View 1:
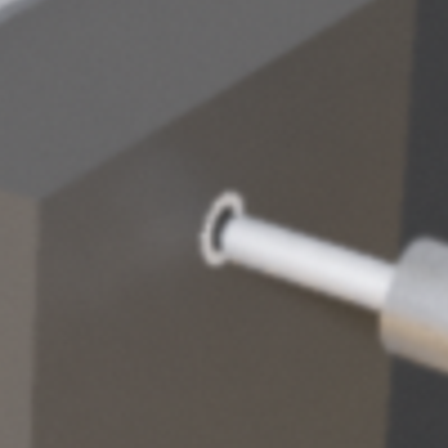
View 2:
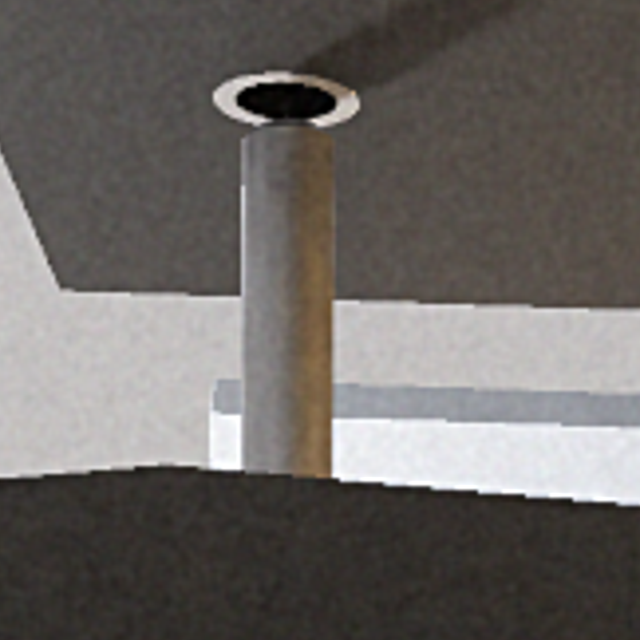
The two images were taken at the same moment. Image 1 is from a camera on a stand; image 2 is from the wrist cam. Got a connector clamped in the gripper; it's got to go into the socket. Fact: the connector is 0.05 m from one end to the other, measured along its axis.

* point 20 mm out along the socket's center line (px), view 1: (422, 289)
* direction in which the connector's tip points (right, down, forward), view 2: [0.00, -0.99, 0.13]

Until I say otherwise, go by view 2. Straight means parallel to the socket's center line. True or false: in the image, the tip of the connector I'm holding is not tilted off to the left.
False
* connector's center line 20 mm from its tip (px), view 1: (430, 302)
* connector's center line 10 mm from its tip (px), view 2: (287, 352)
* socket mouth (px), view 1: (222, 229)
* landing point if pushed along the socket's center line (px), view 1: (219, 232)
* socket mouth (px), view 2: (286, 100)
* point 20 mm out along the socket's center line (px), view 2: (268, 554)
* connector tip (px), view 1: (229, 235)
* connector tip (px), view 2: (288, 129)

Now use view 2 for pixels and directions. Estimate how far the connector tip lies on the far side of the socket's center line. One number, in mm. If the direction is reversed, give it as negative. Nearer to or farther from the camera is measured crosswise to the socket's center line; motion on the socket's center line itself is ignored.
0.6

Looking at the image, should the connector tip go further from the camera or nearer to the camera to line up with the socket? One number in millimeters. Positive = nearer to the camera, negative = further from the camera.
0.6
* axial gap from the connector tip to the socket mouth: 1.1 mm

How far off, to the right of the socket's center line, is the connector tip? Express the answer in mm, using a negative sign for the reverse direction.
0.1

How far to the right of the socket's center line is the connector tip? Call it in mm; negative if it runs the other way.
0.1
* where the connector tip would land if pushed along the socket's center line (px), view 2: (289, 106)

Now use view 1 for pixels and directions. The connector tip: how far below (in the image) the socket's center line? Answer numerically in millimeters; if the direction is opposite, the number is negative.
0.4

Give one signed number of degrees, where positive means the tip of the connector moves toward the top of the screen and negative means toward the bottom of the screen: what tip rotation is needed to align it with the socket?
-2

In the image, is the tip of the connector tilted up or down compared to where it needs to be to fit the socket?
up
